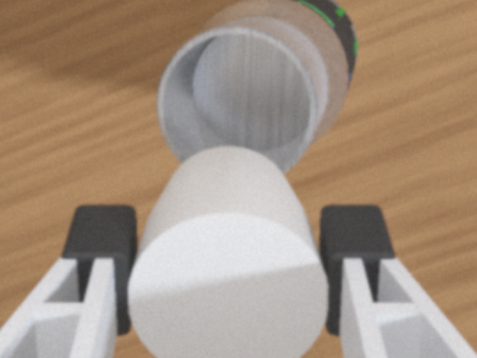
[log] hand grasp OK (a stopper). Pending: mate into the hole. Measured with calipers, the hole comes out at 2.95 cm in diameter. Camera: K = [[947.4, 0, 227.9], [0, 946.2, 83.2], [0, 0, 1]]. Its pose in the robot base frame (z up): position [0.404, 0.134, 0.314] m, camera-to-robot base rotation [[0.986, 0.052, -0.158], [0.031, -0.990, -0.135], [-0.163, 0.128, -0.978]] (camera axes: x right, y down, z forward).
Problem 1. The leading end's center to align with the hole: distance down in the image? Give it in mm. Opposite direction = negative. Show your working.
Leading end at (227, 204), hole at (235, 108)
Gap along the axis ≈ 17.1 mm
Pushed straight in, it lands at (242, 182)
Its miss has a component of 74.2 px down in the image
Scale that way ≈ 4.96 px/mm
Offset = 74.2 / 4.96 = 15.0 mm
So: -15.0
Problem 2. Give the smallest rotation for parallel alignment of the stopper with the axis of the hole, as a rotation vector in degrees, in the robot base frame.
[-14, -10, 0]
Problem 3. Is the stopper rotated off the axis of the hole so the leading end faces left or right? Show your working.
Leading end at (227, 204)
30 mm back along its center line: (228, 299)
If it were straight, that would be at (195, 254)
The difference has a component of 31.5 px right
At about 6.53 px/mm, that's 31.5 / 6.53 = 4.8 mm
Its tail end leans asin(4.8 / 30) = 9° that way, so its leading end points left
So: Left
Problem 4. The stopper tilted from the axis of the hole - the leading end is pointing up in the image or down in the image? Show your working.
Leading end at (227, 204)
30 mm back along its center line: (228, 299)
If it were straight, that would be at (195, 254)
The difference has a component of 46.2 px down in the image
At about 6.39 px/mm, that's 46.2 / 6.39 = 7.2 mm
Its tail end leans asin(7.2 / 30) = 14° that way, so its leading end points up in the image
So: Up
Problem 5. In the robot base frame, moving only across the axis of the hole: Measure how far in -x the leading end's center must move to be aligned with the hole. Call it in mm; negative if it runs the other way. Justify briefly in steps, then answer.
Move right ≈ -1.3 mm, along [1.00, 0.03, 0.00]
Move down in the image ≈ -14.9 mm, along [0.03, -1.00, 0.00]
x: -1.3 × 1.0 + -14.9 × 0.03 = -1.7 mm
So: 1.7
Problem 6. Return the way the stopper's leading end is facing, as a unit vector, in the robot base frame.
[-0.17, 0.24, -0.96]
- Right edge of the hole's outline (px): (310, 110)
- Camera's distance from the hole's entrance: 18.7 cm
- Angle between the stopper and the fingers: 1°
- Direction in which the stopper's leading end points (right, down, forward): [0.00, -0.36, 0.93]
